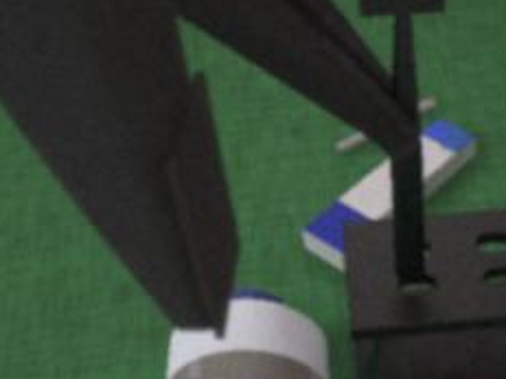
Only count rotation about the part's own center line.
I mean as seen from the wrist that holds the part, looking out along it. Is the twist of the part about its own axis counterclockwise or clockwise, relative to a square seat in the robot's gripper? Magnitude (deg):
Counterclockwise, 4°
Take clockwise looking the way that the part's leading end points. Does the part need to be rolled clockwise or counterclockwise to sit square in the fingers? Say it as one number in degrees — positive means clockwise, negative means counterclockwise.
4
